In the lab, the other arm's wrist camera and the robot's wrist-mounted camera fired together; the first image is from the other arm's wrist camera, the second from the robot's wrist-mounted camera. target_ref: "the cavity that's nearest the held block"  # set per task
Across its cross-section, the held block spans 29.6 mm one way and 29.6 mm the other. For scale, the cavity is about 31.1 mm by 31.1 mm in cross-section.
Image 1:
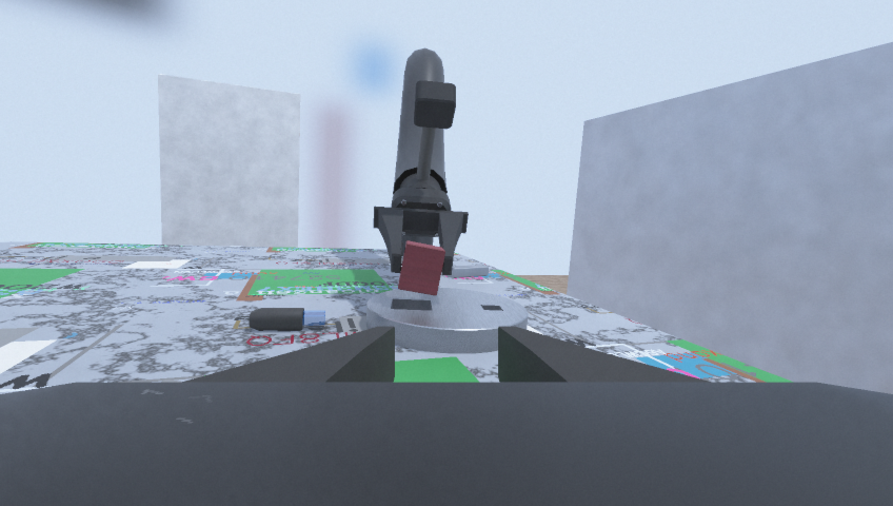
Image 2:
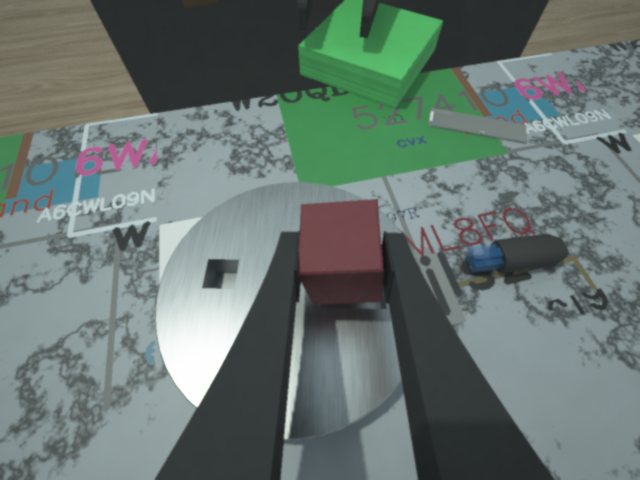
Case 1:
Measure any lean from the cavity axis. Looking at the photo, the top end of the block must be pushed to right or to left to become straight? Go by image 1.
left
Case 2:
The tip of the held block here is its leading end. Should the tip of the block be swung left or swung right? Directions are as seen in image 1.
It should be swung right.
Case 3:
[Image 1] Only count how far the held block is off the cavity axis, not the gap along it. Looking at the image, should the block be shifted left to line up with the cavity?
Yes
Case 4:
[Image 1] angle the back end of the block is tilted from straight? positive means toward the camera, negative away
-2.1°
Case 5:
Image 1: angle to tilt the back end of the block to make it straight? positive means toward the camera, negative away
+2.1°
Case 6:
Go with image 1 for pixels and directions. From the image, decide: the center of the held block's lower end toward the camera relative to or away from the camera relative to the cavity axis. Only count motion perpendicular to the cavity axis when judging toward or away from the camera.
Away
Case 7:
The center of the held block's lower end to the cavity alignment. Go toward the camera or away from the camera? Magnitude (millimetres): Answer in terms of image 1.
Toward, 2.7 mm
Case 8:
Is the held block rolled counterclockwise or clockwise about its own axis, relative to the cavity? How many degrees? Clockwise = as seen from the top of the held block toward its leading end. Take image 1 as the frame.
Counterclockwise, 0.9°
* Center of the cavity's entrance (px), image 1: [411, 304]
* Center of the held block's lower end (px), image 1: [416, 289]
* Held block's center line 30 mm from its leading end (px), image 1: [424, 251]
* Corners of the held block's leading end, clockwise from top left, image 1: [399, 282], [433, 288], [435, 295], [398, 289]
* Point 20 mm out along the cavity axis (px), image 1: [412, 279]
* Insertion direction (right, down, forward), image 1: [-0.06, 0.99, 0.12]
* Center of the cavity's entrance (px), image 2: [352, 276]
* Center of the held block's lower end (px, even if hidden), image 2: [346, 271]
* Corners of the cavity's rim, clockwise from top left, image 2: [321, 247], [382, 249], [386, 309], [318, 307]
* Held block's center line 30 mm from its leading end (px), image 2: [340, 240]
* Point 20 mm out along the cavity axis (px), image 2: [355, 258]
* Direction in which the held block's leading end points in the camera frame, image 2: [0.14, 0.48, 0.87]
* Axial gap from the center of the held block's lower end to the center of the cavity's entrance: 11.7 mm
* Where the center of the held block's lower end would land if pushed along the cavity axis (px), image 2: [345, 281]
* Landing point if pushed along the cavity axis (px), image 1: [416, 303]
